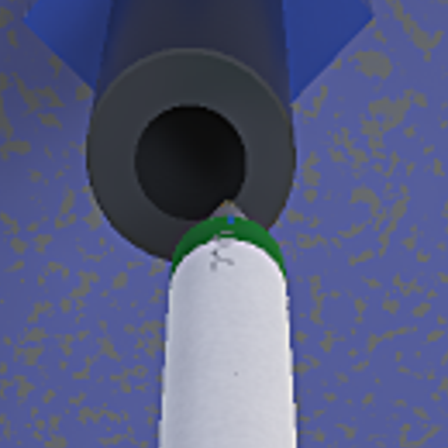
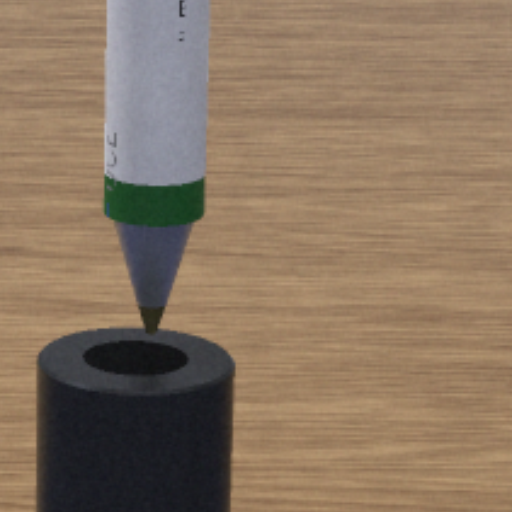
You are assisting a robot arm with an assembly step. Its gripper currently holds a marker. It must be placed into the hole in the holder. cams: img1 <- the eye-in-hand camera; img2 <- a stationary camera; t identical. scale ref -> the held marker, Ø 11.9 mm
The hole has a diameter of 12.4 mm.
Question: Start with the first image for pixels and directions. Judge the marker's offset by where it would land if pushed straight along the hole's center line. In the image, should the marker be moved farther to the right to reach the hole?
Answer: No
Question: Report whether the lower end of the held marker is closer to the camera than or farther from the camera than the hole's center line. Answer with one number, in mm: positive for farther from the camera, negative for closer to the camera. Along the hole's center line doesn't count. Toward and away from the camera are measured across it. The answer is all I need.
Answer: 3.8
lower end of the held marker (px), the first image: [228, 205]
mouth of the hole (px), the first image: [190, 164]
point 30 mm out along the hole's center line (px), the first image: [184, 303]
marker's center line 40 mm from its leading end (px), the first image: [228, 408]
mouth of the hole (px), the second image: [135, 357]
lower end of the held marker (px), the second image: [151, 332]
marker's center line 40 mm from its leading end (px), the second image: [158, 9]
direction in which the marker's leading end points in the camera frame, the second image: [0.02, 0.96, 0.27]
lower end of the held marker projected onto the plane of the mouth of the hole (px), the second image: [150, 343]
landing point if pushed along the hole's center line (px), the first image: [228, 200]
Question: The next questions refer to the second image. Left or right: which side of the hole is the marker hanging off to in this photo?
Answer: right
